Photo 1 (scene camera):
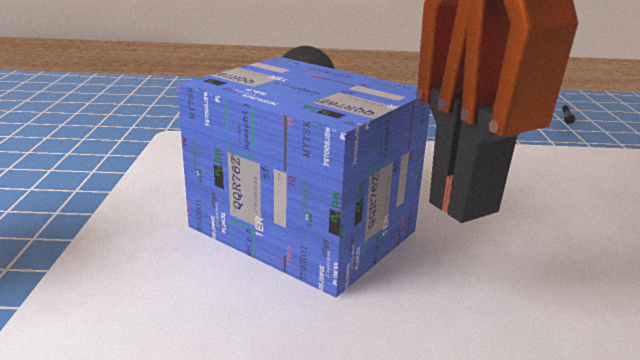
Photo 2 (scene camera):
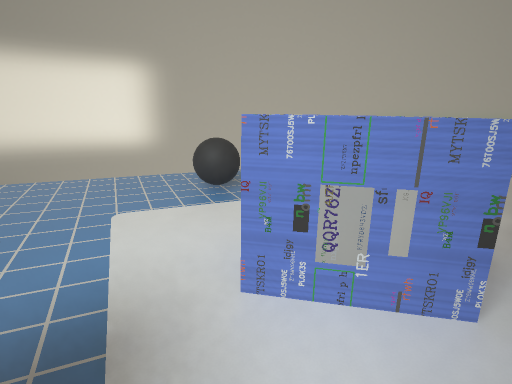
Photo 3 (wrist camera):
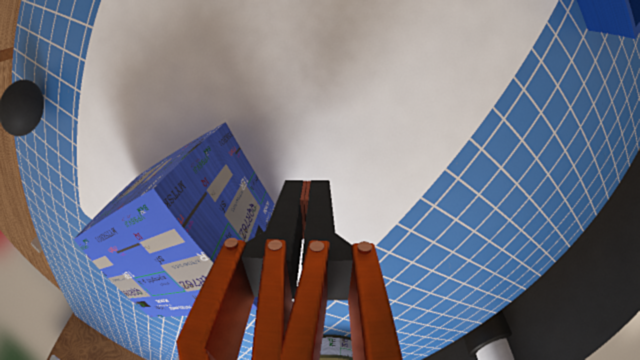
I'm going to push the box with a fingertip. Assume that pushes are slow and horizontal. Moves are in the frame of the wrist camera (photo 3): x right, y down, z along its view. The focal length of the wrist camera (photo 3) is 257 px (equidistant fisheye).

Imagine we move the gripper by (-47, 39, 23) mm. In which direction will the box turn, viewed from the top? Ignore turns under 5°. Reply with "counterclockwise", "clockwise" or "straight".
clockwise

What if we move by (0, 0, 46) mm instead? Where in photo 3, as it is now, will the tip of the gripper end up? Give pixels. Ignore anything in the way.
(311, 194)

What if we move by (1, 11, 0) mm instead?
(309, 221)

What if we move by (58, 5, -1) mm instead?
(420, 208)

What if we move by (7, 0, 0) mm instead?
(322, 199)

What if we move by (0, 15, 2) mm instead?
(308, 228)

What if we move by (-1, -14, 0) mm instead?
(305, 170)

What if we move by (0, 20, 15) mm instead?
(309, 233)
